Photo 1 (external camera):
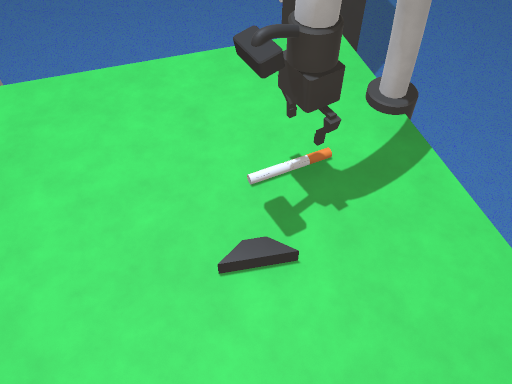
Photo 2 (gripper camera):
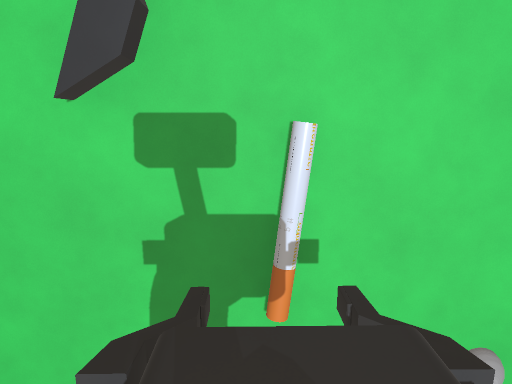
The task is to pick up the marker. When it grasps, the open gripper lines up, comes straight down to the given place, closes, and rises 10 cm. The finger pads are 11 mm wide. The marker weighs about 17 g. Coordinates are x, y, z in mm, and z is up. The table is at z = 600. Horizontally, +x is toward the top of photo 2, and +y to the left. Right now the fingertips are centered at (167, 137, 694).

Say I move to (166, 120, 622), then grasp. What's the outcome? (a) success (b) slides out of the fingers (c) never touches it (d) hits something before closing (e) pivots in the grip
c
